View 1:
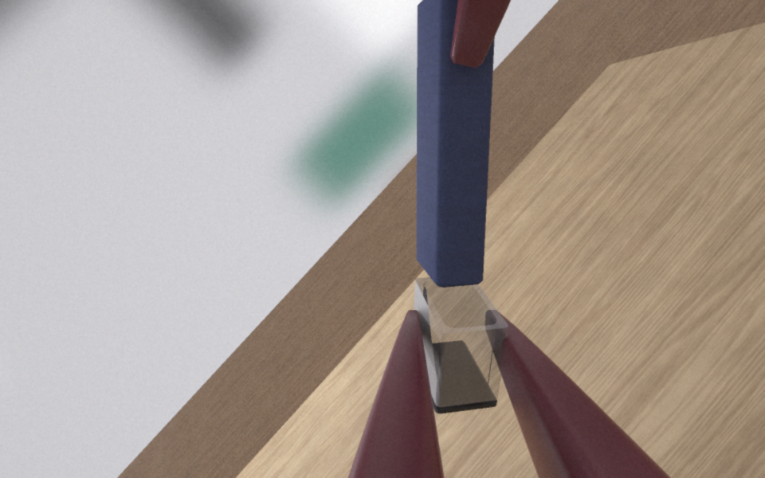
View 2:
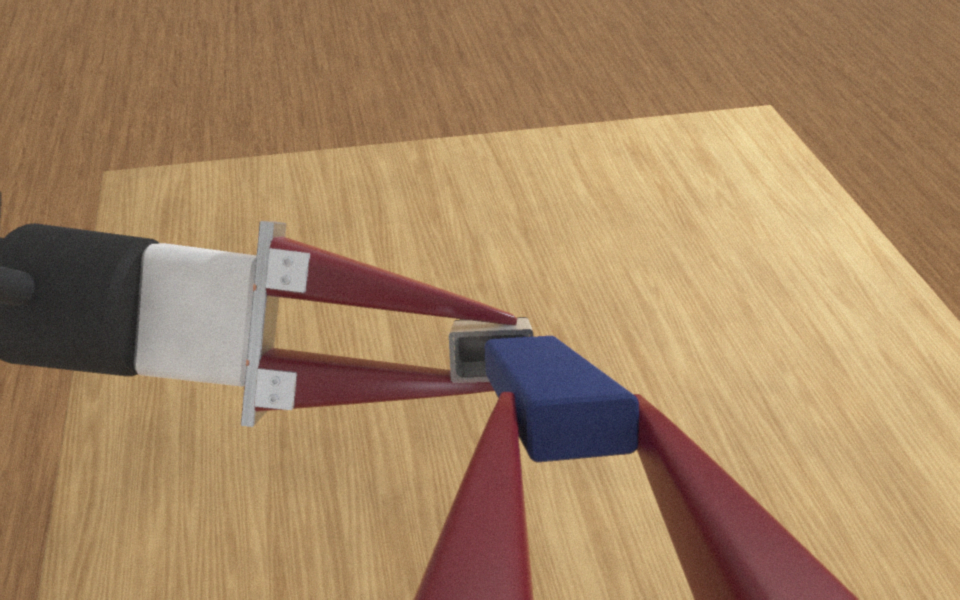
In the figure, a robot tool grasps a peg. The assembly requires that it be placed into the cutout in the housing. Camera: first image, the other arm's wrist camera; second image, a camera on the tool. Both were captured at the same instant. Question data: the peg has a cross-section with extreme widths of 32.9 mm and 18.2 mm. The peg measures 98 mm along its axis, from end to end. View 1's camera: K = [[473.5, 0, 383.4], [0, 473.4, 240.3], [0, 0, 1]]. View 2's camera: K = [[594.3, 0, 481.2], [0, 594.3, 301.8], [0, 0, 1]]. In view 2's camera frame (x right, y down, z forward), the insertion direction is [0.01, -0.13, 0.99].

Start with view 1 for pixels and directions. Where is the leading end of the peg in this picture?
[447, 271]

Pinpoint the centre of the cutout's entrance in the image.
[458, 300]

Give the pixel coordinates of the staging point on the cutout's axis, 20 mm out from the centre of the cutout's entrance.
[462, 251]

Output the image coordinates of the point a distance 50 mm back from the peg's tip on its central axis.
[450, 140]

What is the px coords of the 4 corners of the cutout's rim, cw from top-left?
[421, 280], [467, 277], [500, 324], [447, 329]

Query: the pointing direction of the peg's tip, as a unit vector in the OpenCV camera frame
[0.02, 0.96, 0.29]

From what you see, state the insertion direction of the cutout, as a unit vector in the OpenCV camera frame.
[-0.01, 0.91, 0.41]

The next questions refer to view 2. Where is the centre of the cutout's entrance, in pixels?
[491, 356]

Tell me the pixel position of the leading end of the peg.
[521, 357]

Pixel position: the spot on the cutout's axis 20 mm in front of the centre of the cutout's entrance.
[491, 366]

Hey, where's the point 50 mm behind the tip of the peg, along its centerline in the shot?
[546, 385]

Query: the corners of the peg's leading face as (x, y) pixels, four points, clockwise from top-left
[486, 341], [554, 337], [555, 371], [488, 376]

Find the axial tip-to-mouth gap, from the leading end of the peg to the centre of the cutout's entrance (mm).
5.2 mm

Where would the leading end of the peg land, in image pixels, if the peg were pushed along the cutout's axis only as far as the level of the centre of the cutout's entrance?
[520, 354]

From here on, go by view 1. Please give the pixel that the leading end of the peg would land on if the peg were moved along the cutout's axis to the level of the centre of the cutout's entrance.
[446, 283]

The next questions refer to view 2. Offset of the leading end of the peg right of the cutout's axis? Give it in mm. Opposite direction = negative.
13.2

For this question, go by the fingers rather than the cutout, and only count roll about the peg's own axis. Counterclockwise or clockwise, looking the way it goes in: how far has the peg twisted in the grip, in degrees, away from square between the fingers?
counterclockwise, 3 degrees

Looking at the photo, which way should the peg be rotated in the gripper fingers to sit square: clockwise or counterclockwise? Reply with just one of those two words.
clockwise

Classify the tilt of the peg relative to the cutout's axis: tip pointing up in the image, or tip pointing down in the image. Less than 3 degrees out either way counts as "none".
none

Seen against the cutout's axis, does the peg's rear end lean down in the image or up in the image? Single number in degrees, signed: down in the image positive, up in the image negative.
-1

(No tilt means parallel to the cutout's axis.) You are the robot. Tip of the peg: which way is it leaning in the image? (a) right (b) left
b

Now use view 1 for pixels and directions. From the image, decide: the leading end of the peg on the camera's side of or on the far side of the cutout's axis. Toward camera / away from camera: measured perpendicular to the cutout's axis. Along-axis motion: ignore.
far side

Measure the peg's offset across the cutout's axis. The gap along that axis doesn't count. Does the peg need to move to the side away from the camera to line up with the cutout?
No

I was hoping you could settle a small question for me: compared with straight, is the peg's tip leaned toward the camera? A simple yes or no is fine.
Yes

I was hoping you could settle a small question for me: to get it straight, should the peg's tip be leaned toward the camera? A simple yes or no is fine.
No
